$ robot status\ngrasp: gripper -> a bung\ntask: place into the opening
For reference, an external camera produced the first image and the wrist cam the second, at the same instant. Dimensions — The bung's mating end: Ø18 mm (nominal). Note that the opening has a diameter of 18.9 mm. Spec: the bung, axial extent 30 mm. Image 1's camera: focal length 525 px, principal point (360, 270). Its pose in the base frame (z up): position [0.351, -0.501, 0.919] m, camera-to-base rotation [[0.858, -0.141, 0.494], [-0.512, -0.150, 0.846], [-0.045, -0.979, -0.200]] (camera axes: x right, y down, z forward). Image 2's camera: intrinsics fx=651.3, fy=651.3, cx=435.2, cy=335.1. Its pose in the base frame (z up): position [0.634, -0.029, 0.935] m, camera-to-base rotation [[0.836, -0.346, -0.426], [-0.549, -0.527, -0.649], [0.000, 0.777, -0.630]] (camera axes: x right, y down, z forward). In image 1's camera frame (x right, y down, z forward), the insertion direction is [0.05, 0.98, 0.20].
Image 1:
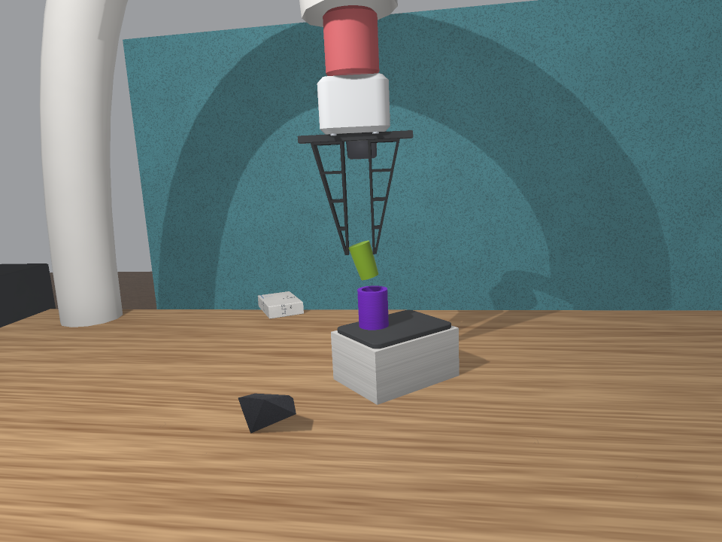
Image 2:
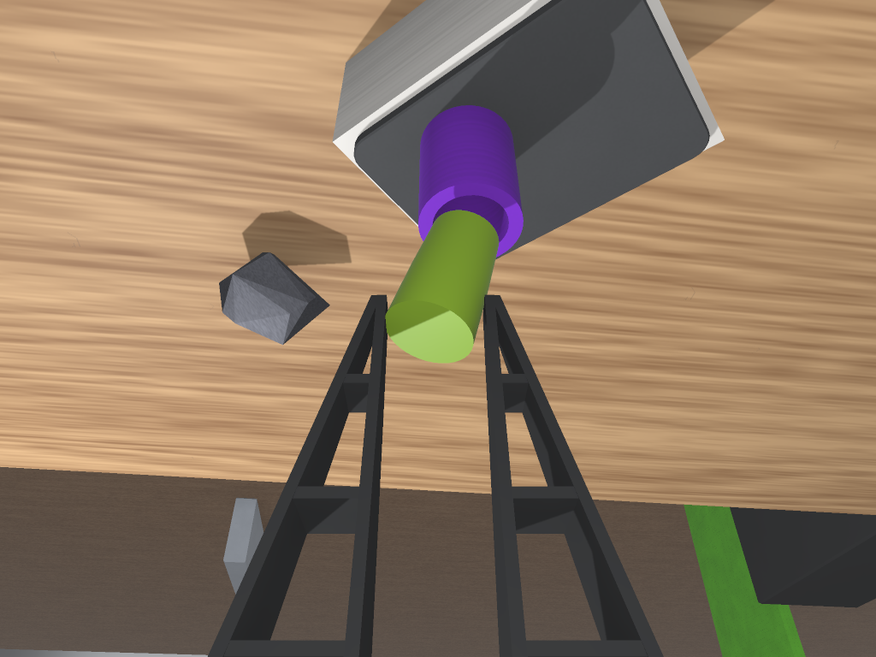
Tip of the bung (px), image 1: (369, 276)
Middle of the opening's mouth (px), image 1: (372, 289)
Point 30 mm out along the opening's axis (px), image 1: (370, 254)
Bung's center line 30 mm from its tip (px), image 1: (358, 244)
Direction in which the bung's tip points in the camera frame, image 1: [0.32, 0.93, 0.17]
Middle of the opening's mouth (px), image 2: (470, 225)
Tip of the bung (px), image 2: (465, 237)
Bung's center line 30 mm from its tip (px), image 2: (428, 333)
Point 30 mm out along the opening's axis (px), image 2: (475, 317)
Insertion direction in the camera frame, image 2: [0.00, -0.78, 0.63]
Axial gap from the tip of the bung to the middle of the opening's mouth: 9.9 mm
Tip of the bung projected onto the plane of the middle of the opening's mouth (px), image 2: (463, 210)
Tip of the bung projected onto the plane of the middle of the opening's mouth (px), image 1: (370, 287)
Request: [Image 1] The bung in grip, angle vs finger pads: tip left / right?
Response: Right
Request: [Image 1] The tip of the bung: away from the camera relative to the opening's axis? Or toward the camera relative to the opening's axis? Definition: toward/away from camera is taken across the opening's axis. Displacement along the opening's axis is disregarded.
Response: Away
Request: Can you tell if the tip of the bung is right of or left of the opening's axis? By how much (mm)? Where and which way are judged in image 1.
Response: Left, 1.7 mm
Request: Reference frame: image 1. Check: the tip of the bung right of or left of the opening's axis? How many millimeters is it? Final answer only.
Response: Left, 1.7 mm
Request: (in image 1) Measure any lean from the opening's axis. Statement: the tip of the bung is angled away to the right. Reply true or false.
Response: true
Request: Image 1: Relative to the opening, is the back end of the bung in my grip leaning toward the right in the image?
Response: No
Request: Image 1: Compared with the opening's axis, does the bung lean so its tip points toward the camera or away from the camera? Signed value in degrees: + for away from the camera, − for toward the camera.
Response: -1
